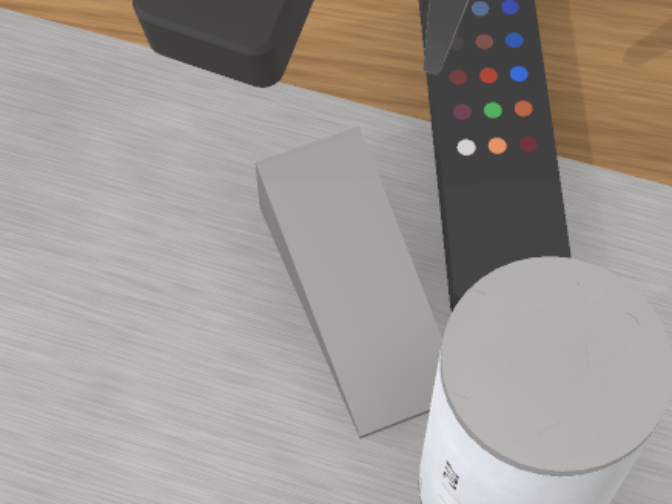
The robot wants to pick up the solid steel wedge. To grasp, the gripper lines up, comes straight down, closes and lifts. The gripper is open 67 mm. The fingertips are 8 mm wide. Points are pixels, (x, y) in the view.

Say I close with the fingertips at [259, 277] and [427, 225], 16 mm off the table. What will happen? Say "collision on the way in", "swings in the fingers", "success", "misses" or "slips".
success
